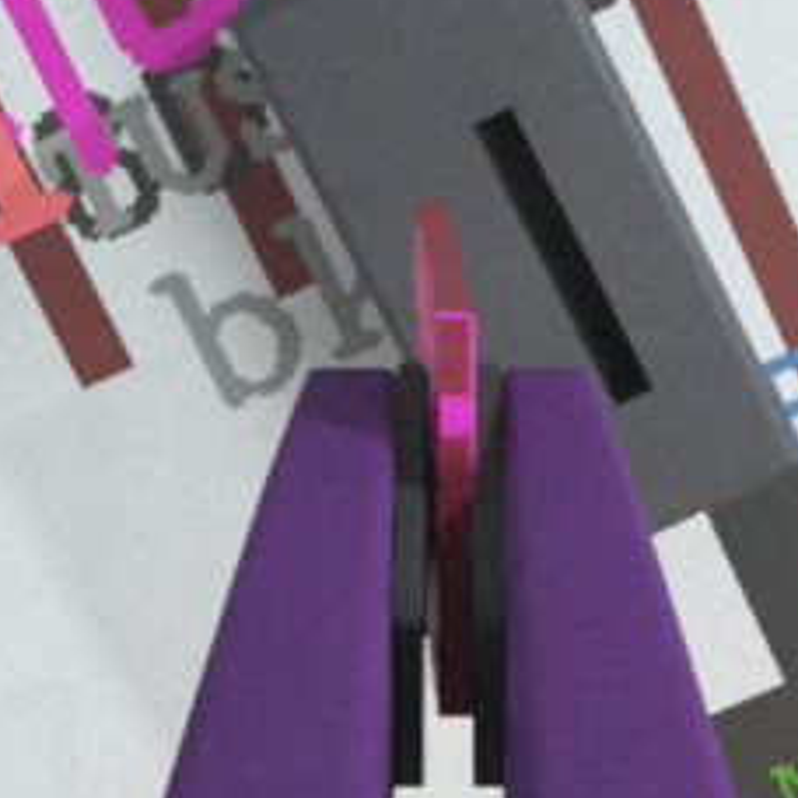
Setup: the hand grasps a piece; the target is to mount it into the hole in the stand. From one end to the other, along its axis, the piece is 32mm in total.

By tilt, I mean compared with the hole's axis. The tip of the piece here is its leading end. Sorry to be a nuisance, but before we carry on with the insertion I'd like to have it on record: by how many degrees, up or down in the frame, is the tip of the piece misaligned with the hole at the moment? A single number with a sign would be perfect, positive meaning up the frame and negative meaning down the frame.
+2°
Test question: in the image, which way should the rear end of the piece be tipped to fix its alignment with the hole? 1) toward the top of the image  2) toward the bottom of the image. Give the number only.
1
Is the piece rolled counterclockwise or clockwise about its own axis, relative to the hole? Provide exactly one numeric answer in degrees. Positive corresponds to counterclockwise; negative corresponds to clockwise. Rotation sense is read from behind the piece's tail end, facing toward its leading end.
-27
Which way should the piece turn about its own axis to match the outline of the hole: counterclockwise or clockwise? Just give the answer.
counterclockwise
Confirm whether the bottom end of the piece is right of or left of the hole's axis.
left
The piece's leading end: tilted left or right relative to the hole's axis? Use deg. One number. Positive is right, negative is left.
-4
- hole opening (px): [564, 259]
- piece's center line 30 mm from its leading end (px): [453, 510]
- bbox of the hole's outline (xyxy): [471, 105, 654, 408]
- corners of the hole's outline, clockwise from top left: [471, 125], [511, 105], [654, 389], [615, 408]
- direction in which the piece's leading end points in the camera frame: [-0.05, -0.28, 0.96]
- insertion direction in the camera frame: [0.02, -0.25, 0.97]
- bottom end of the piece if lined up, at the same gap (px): [575, 343]
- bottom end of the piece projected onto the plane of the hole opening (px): [439, 283]
